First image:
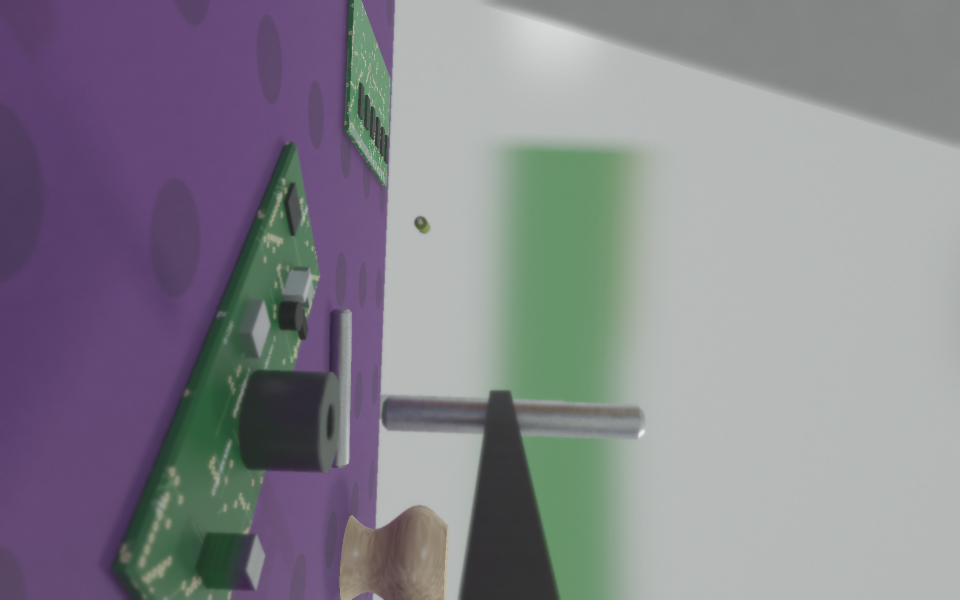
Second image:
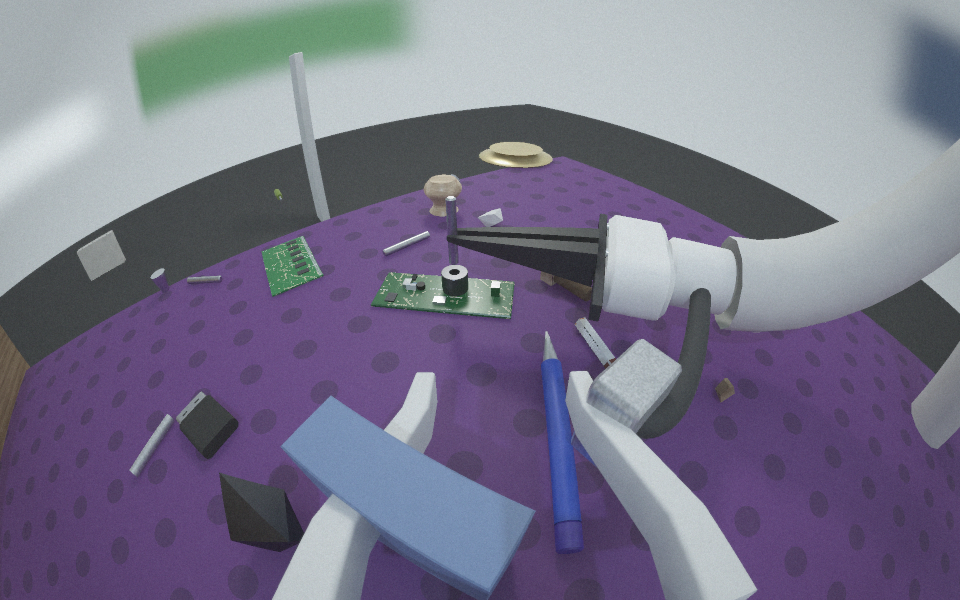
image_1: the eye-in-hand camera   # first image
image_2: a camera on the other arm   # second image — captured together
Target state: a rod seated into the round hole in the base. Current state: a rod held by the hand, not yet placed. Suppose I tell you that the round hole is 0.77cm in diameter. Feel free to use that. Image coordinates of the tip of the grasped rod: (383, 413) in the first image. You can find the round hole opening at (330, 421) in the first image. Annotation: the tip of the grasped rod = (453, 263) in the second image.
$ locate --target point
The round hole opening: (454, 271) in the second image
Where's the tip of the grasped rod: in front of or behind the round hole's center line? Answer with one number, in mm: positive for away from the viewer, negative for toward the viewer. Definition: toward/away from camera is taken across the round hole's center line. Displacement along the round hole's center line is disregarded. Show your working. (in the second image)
The second image: tip at (453, 263), round hole at (454, 271)
The first image: tip at (383, 413), round hole at (330, 421)
Let g be the gap along the axis, d the offset away from the second image's camera, and s the offset to the right in the second image
s ≈ -0.1 mm
In the second image it looks 6.5 mm out along the axis: 0.82 g + 0.57 d = 6.5
In the first image it looks 10.4 mm out along the axis: 0.98 g + 0.18 d - 0.08 s = 10.4
Solving: g = 11.6 mm, d = -5.2 mm
=> -5.2
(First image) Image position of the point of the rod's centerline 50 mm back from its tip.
(627, 421)
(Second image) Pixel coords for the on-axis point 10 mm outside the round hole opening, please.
(453, 261)
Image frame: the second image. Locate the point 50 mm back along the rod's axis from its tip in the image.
(450, 201)
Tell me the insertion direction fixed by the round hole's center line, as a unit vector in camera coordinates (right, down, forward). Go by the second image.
[0.00, 0.77, 0.63]
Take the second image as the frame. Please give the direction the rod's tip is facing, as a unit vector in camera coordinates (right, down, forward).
[0.00, 0.77, 0.63]
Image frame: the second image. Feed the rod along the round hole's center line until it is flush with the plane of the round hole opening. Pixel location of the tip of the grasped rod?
(454, 275)
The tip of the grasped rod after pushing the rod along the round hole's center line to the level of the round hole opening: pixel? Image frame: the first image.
(326, 411)
